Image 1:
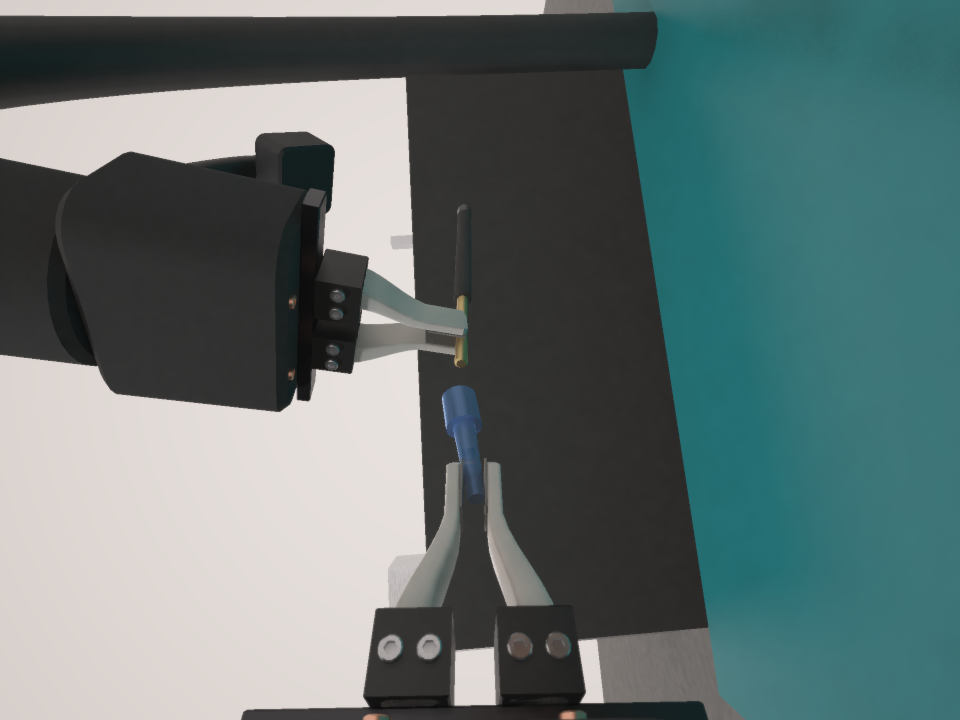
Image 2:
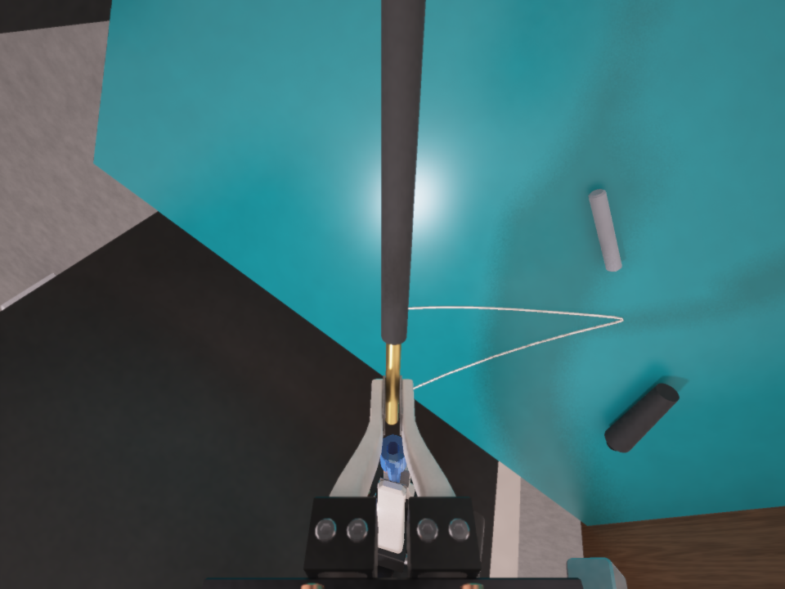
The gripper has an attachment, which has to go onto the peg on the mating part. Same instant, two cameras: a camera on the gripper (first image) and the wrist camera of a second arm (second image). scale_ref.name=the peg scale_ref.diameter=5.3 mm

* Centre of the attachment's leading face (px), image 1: (458, 397)
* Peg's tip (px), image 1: (461, 363)
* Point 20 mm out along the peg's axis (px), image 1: (460, 399)
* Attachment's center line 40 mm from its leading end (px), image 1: (475, 490)
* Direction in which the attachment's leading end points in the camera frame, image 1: [-0.16, -0.64, 0.75]
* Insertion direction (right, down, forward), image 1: [-0.02, -0.65, 0.76]
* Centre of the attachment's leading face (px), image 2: (393, 448)
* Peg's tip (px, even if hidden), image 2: (391, 419)
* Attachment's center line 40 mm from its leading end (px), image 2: (394, 480)
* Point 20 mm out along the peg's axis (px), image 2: (390, 446)
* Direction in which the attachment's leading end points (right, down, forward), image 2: [-0.02, -0.70, -0.71]
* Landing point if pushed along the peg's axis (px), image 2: (394, 421)
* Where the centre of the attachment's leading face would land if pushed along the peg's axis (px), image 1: (459, 361)
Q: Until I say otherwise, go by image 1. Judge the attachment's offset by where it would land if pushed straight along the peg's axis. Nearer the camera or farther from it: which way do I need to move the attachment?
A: Farther from it.
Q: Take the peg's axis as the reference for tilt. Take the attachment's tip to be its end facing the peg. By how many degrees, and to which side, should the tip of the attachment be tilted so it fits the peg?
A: 8° to the right
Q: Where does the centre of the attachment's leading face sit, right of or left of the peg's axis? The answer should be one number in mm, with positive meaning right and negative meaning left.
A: -1
